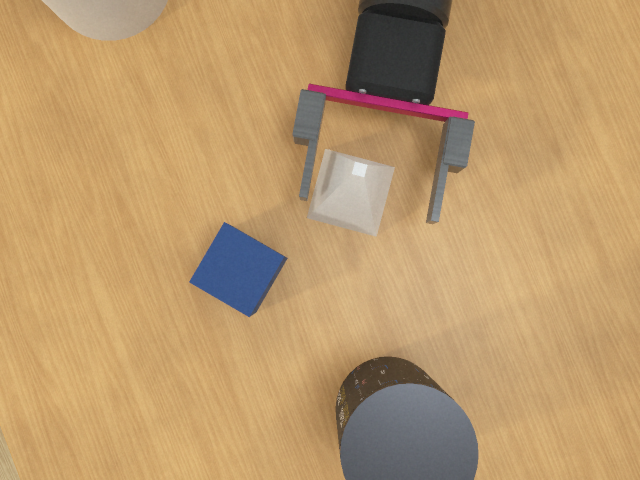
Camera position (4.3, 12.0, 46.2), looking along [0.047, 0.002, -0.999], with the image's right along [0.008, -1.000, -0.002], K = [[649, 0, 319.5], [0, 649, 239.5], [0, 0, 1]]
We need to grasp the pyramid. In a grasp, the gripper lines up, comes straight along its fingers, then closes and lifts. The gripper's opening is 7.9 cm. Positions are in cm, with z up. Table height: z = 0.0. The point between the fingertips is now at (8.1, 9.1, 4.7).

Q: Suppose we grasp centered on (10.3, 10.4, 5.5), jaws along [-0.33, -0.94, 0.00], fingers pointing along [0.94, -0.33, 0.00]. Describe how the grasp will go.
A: A finger hits the can on the way in.
